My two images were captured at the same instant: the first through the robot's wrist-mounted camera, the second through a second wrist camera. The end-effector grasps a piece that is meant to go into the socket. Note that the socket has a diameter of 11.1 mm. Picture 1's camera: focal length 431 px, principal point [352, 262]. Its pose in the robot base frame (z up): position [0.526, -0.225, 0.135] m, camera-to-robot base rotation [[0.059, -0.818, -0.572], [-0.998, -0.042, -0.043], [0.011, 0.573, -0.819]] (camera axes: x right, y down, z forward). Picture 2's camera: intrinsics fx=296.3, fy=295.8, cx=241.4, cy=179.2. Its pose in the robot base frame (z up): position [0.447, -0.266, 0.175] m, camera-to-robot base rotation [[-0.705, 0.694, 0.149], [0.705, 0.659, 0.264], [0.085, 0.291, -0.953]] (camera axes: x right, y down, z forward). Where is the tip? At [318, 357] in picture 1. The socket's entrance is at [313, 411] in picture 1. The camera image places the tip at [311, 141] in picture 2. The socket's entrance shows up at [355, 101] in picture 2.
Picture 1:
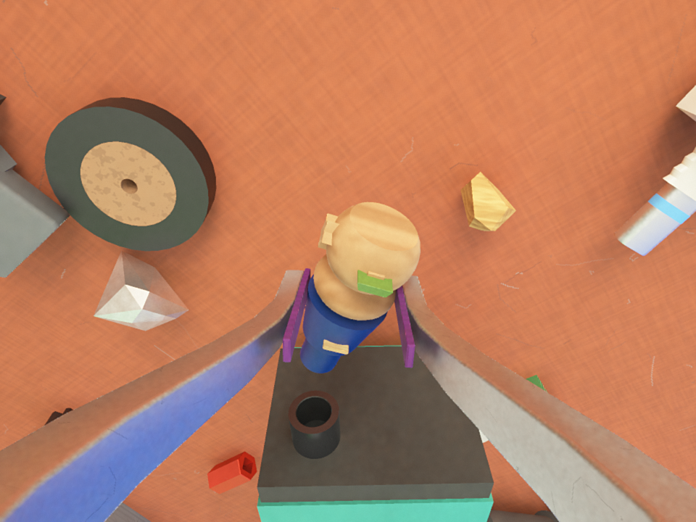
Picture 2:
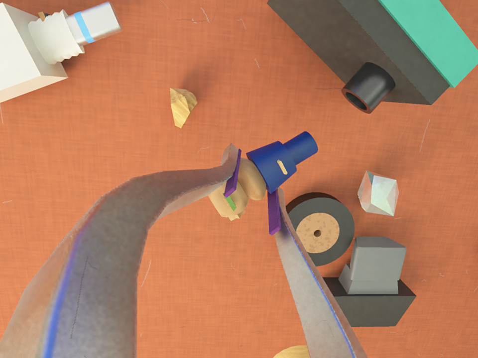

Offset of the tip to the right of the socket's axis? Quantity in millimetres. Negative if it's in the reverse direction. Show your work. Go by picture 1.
Tip at [318, 357], socket at [313, 411]
Gap along the axis ≈ 24.8 mm
Pushed straight in, it lands at [322, 411]
Its miss has a component of 9.0 px right
Scale that way ≈ 3.18 px/mm
Offset = 9.0 / 3.18 = 2.8 mm
=> 2.8

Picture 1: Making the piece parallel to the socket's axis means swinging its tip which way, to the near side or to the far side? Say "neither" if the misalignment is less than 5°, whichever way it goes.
near side

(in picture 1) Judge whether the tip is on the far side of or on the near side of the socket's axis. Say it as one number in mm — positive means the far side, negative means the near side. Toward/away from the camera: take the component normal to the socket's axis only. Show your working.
Picture 1: tip at [318, 357], socket at [313, 411]
Picture 2: tip at [311, 141], socket at [355, 101]
Let g be the gap along the axis, d the offset away from picture 1's camera, and s the offset to the right in picture 1
s ≈ 2.8 mm
In picture 1 it looks 14.2 mm out along the axis: 0.59 g + 0.81 d - 0.01 s = 14.2
In picture 2 it looks 23.7 mm out along the axis: 0.97 g + 0.25 d - 0.06 s = 23.7
Solving: g = 24.7 mm, d = -0.4 mm
=> -0.4

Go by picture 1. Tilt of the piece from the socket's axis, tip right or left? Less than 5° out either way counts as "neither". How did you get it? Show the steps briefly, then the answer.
Tip at [318, 357]
30 mm back along its center line: [353, 287]
If it were straight, that would be at [310, 271]
The difference has a component of 40.4 px right
At about 4.14 px/mm, that's 40.4 / 4.14 = 9.8 mm
Its rear end leans asin(9.8 / 30) = 19° that way, so its tip points left
=> left
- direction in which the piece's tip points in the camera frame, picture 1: [-0.33, 0.70, 0.63]
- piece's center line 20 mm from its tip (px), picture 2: [271, 165]
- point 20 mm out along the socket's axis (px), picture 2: [323, 137]
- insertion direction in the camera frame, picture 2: [0.65, -0.74, -0.17]
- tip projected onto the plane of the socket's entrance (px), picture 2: [351, 96]
